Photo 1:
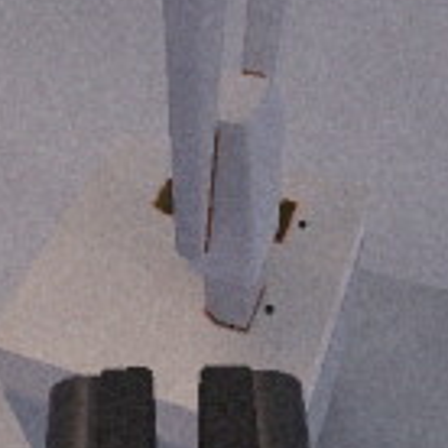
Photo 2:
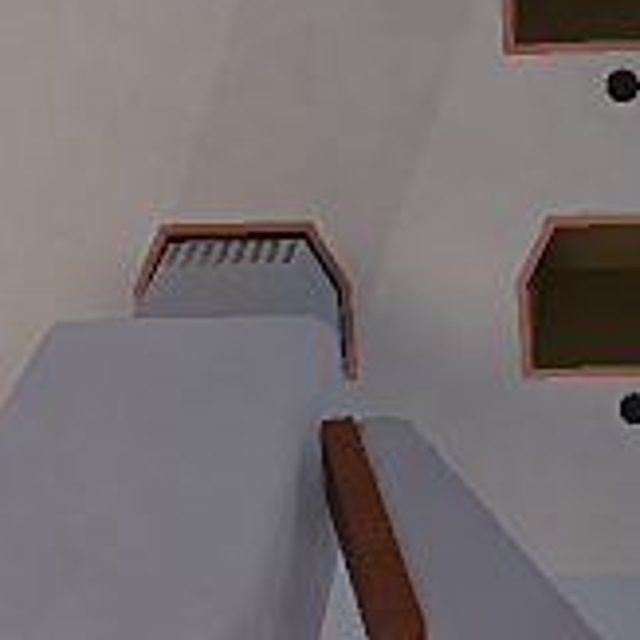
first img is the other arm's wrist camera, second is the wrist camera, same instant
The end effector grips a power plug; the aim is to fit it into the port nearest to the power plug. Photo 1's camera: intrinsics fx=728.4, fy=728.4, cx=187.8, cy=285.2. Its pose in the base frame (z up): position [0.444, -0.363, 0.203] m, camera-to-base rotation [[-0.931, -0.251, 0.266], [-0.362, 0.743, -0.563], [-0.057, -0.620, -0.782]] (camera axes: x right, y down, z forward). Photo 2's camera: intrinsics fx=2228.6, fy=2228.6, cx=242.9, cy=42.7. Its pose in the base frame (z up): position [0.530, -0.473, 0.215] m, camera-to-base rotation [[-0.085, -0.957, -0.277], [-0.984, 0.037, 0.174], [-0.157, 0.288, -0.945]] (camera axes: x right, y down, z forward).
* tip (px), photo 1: (234, 300)
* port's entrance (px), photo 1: (233, 300)
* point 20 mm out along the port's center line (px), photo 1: (232, 234)
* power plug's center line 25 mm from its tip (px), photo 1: (233, 215)
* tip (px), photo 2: (243, 306)
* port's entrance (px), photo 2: (242, 302)
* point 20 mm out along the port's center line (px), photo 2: (186, 445)
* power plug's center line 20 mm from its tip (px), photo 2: (186, 449)
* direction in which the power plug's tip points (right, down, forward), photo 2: [0.16, -0.29, 0.94]
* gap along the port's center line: 0.2 mm
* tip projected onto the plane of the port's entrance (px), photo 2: (244, 305)
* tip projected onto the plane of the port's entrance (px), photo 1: (234, 300)
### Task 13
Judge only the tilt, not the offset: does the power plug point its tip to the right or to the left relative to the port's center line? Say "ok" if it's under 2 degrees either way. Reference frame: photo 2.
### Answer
ok
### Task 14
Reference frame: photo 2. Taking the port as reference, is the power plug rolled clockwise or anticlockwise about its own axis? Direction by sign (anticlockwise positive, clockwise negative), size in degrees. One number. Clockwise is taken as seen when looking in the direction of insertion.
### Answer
0
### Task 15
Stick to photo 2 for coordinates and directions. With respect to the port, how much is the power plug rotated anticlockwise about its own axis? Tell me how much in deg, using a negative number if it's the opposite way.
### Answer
0
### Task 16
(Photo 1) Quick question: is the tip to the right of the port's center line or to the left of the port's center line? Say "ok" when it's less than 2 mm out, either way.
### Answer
ok
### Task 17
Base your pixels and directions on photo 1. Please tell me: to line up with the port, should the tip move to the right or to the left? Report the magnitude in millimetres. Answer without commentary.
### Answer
0.2 mm left
